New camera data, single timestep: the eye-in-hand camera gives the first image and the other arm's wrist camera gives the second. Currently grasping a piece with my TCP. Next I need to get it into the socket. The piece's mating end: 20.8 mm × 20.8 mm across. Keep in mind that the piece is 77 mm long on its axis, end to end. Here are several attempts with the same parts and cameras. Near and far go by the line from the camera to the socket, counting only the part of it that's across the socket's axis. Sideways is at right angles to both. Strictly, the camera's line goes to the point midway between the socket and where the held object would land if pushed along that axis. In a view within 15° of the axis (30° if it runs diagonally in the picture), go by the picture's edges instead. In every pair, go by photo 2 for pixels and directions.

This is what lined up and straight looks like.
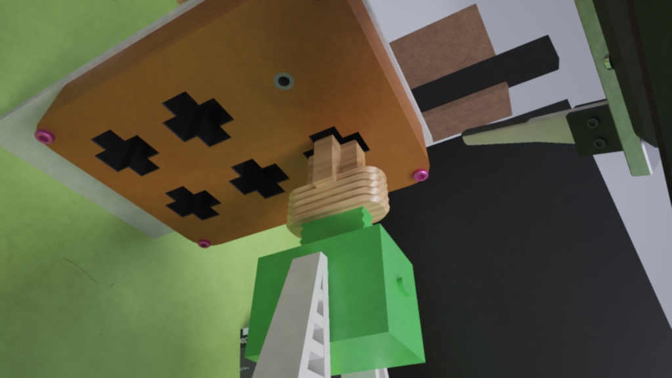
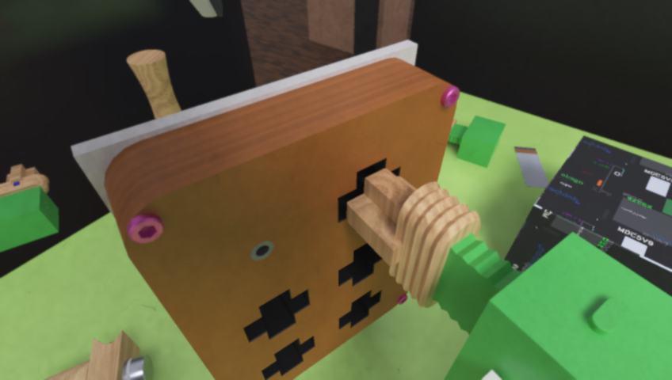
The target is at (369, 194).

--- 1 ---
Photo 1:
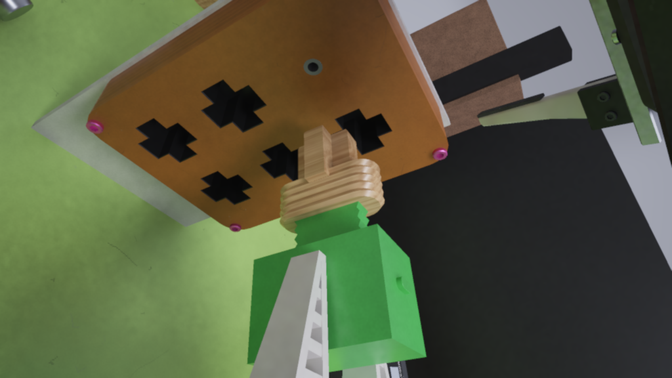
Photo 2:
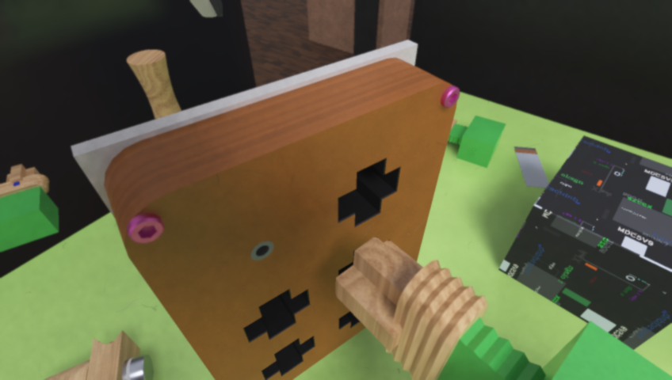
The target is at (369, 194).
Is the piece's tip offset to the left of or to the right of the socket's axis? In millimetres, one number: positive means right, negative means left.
-16.6

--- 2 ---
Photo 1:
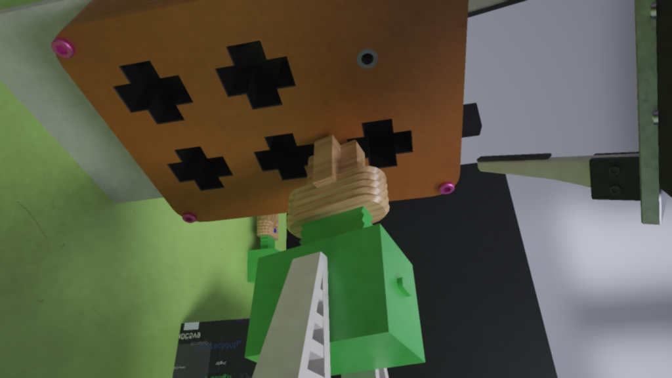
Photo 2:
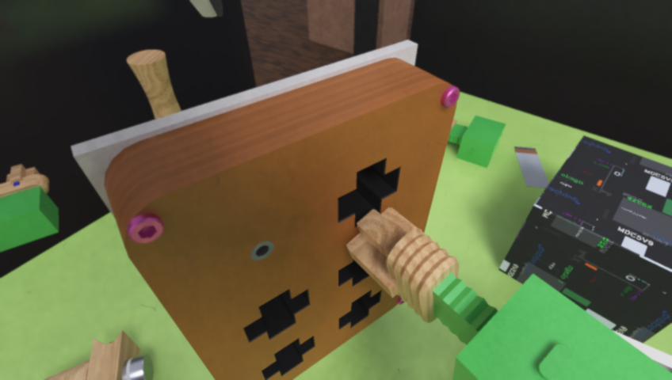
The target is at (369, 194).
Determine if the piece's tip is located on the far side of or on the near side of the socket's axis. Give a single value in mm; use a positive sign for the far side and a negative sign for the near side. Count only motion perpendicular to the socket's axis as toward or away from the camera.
15.1
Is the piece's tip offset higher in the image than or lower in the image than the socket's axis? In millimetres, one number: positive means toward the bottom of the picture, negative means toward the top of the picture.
8.6

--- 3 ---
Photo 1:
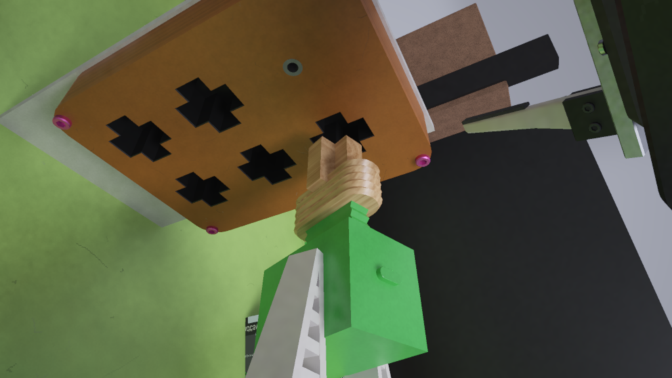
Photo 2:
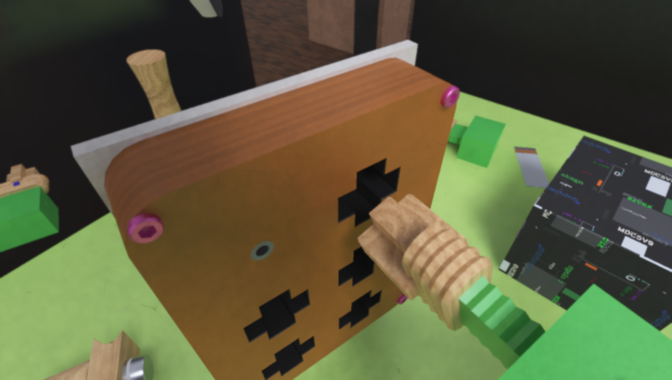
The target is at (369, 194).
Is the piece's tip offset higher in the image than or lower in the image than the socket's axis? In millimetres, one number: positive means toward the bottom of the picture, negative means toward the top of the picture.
2.7

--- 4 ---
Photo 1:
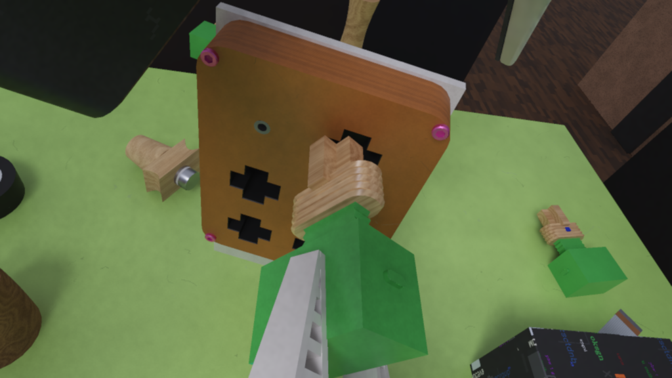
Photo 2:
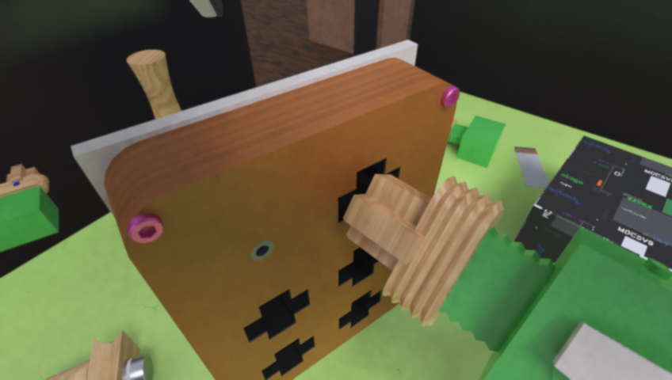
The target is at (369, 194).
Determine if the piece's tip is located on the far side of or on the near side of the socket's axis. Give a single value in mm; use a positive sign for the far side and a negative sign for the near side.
-6.3
